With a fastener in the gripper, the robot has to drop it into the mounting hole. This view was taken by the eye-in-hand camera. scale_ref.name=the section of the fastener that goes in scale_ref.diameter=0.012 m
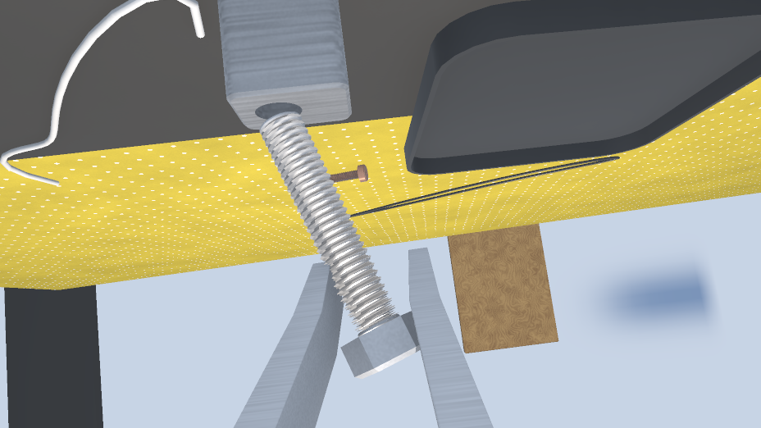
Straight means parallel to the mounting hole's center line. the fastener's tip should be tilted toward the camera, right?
yes
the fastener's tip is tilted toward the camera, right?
no
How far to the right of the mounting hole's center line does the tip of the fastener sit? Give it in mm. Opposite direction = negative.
-0.1
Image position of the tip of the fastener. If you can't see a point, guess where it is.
(279,122)
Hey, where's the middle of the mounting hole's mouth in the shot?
(278,111)
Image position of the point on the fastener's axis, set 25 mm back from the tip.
(319,204)
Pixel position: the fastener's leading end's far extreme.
(281,132)
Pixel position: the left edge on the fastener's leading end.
(259,130)
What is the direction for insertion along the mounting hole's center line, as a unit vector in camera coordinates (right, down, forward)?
[-0.13, -0.98, 0.14]
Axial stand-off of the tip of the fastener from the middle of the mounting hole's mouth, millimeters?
3.4 mm
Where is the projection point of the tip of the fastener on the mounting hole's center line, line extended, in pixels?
(280,123)
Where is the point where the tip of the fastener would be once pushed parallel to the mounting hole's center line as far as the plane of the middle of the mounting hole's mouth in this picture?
(278,110)
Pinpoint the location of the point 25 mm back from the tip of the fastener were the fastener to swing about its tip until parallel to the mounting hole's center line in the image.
(289,214)
